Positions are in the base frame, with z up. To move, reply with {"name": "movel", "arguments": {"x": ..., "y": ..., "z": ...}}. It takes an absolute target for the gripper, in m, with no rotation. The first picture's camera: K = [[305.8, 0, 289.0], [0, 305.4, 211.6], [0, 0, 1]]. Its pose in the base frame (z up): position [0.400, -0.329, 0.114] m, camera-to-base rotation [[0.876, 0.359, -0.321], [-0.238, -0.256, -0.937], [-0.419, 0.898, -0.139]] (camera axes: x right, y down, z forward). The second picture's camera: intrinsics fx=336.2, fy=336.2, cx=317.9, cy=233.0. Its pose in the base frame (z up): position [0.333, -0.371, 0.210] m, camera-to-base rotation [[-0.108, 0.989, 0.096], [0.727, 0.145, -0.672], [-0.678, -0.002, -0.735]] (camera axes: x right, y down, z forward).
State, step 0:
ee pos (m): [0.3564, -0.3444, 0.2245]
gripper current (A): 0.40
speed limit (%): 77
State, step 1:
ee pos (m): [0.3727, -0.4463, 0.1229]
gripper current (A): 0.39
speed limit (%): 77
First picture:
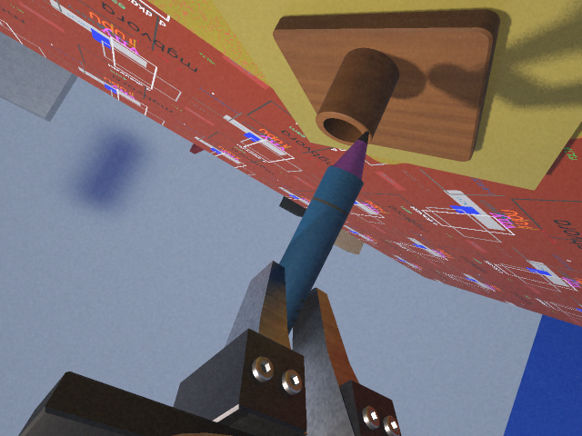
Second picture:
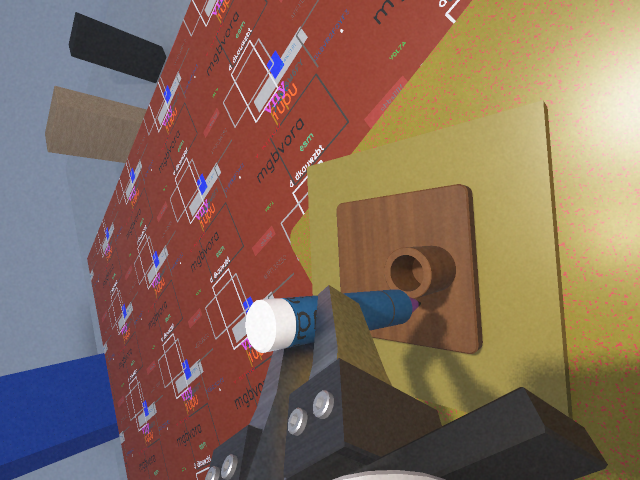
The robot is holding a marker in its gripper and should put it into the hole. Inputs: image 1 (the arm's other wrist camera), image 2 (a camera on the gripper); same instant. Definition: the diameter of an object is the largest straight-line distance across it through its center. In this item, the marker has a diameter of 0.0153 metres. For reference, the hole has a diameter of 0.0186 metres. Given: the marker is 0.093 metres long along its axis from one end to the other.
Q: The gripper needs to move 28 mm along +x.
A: {"name": "movel", "arguments": {"x": 0.4007, "y": -0.4463, "z": 0.1229}}
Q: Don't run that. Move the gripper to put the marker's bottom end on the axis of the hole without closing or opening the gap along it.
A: {"name": "movel", "arguments": {"x": 0.3603, "y": -0.4567, "z": 0.1229}}
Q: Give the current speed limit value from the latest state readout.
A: 77%
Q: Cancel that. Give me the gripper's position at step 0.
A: [0.3564, -0.3444, 0.2245]
